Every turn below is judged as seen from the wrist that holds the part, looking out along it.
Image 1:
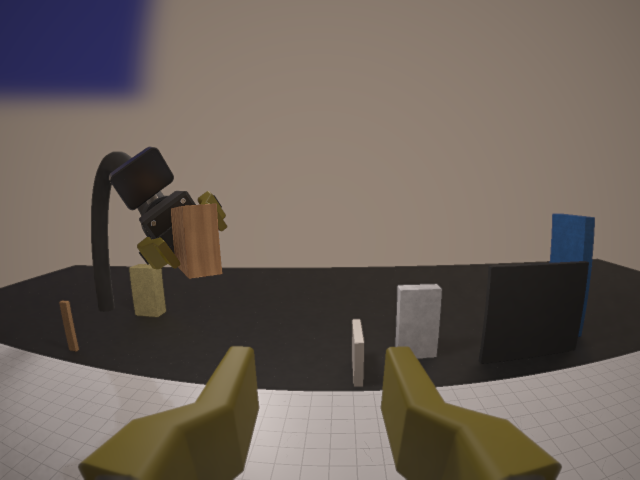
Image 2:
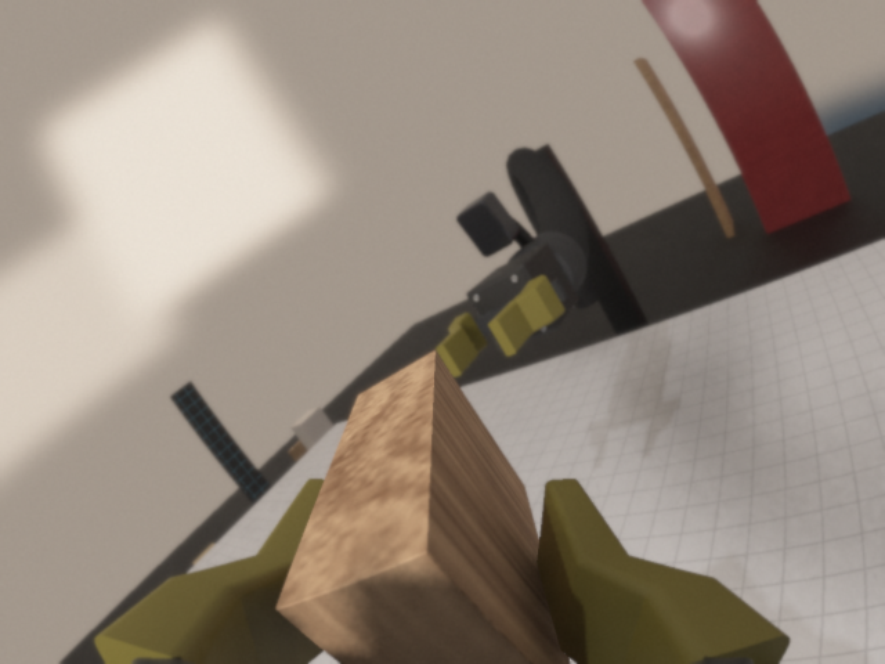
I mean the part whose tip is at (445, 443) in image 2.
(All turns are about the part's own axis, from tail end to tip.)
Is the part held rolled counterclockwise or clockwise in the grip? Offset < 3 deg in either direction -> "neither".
Counterclockwise
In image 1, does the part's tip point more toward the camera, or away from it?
Toward
